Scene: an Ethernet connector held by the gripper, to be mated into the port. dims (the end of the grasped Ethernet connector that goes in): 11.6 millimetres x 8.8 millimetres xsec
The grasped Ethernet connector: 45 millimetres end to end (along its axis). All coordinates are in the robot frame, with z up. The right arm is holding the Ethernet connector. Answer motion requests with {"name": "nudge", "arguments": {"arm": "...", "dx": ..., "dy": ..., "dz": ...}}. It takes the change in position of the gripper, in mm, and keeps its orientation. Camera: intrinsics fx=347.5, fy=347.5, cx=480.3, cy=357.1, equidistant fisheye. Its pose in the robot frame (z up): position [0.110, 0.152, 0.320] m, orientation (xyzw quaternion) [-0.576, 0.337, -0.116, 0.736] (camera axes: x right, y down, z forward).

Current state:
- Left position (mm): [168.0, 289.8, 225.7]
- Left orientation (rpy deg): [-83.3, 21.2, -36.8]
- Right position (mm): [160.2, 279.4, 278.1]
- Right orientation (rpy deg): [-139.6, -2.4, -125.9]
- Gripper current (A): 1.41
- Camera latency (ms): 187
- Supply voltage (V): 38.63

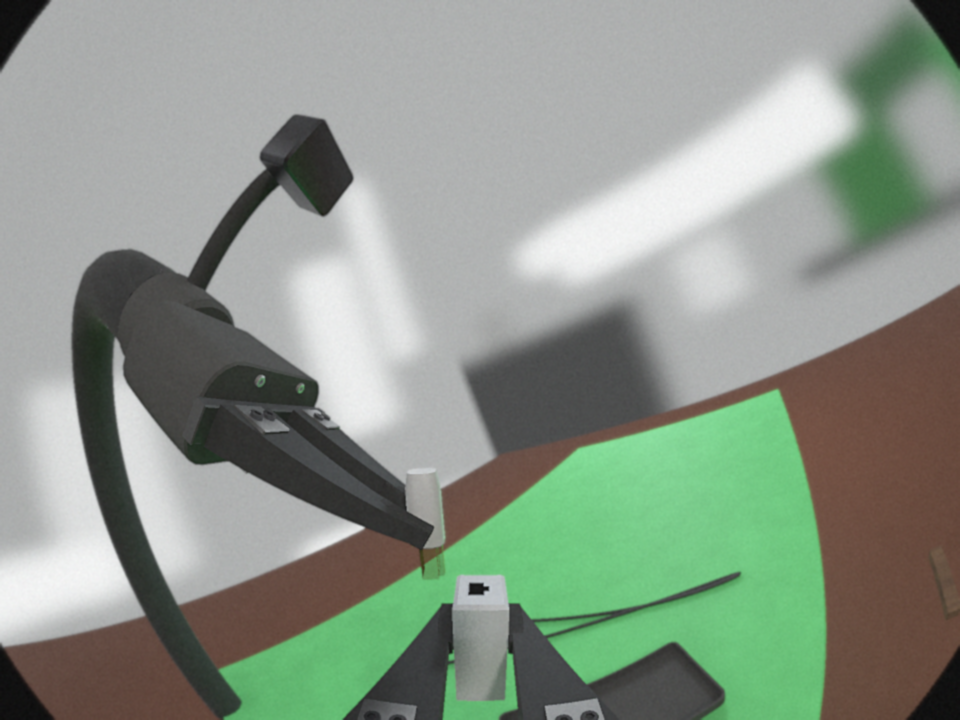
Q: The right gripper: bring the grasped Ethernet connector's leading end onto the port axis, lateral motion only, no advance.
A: {"name": "nudge", "arguments": {"arm": "right", "dx": 17.5, "dy": -4.5, "dz": -6.7}}
